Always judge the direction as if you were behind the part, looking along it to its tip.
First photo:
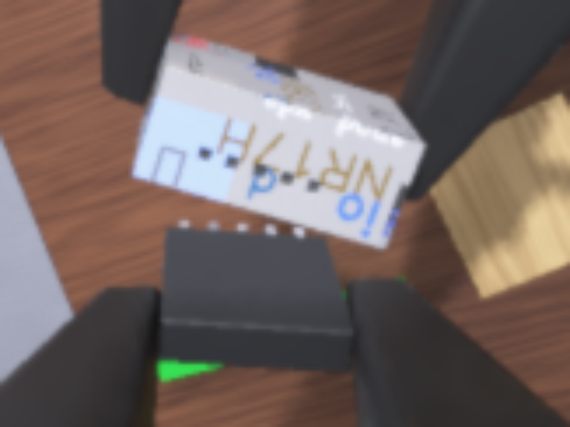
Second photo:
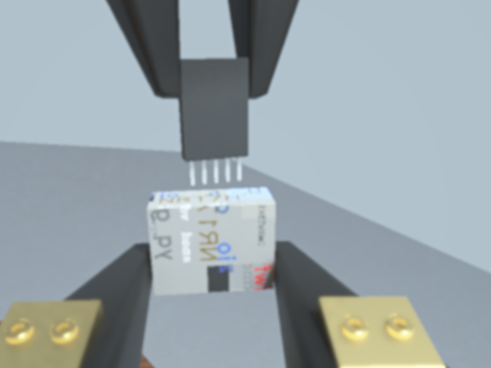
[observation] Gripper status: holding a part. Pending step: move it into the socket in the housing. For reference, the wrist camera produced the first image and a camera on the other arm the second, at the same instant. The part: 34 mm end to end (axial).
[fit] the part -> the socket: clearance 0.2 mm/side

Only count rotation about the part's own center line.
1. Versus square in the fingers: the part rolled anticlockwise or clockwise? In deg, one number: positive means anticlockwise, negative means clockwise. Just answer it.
-7
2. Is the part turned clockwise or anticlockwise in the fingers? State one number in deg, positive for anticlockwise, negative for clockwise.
-7
